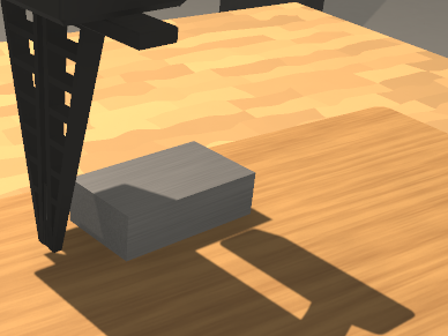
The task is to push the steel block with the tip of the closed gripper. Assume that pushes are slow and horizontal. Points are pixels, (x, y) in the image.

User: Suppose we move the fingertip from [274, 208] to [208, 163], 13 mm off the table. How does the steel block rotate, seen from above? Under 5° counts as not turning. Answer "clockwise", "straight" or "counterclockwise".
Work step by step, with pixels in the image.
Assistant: In the image, it goes mostly left.
The center of mass is at [162, 196].
The push's line passes above the center of mass.
Pushing left, above the center of mass, turns it counterclockwise.
Answer: counterclockwise
